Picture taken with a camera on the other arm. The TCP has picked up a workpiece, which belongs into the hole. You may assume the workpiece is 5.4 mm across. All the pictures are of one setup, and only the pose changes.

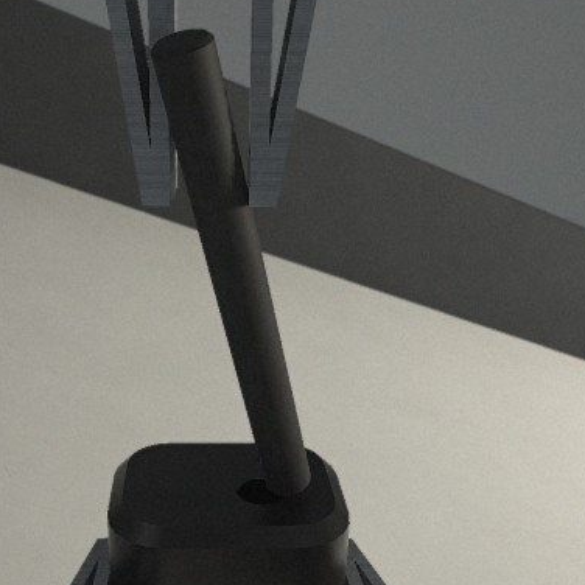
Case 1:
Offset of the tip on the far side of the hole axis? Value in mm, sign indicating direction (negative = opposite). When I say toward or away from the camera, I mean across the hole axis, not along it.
1.1
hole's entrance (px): (260, 491)
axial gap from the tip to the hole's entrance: 1.0 mm

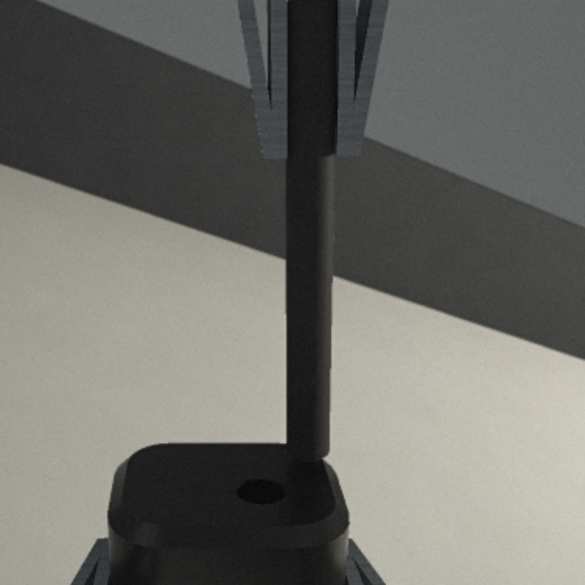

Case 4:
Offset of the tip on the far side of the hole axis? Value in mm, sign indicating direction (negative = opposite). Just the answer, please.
8.0
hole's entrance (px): (260, 491)
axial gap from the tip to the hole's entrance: 1.2 mm

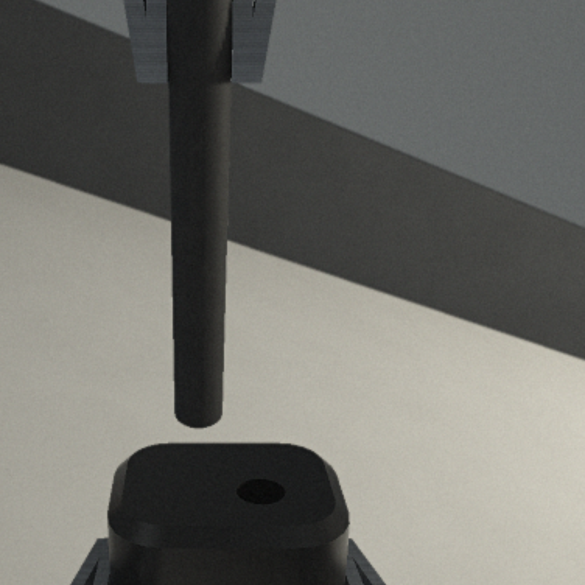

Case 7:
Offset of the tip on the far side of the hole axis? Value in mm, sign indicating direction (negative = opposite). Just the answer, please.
-1.6
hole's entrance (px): (260, 491)
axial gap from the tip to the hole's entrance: 10.6 mm

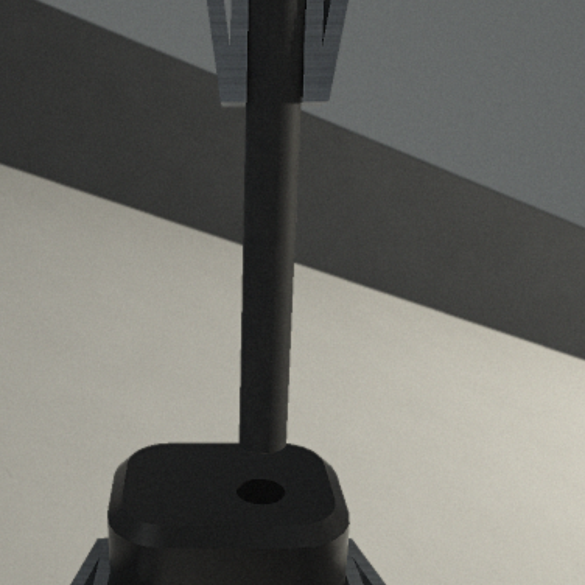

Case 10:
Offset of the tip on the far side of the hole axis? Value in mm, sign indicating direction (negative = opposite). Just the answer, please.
-1.4
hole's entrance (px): (260, 491)
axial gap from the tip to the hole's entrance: 6.9 mm
